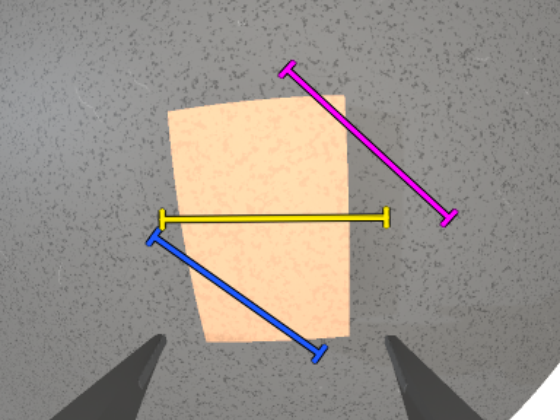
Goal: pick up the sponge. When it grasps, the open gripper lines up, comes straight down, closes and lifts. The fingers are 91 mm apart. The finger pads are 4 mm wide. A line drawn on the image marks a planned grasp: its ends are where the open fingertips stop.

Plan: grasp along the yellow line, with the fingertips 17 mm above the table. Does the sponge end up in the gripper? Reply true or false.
true
